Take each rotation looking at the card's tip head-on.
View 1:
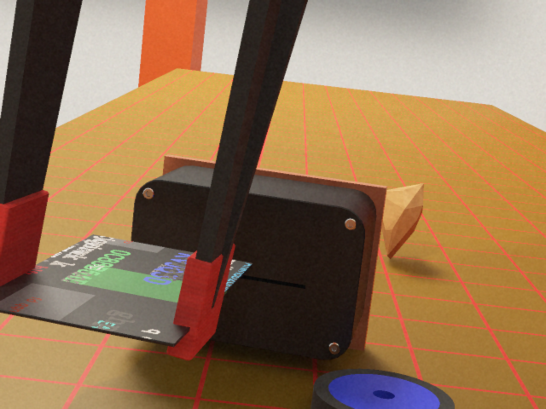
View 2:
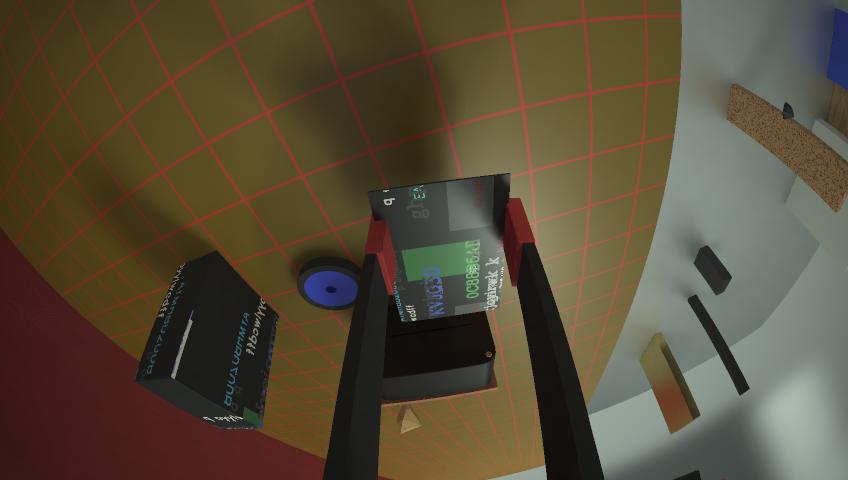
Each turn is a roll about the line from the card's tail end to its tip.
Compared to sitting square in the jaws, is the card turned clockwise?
Yes
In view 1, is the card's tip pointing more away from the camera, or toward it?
Away
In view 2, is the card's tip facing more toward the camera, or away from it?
Away
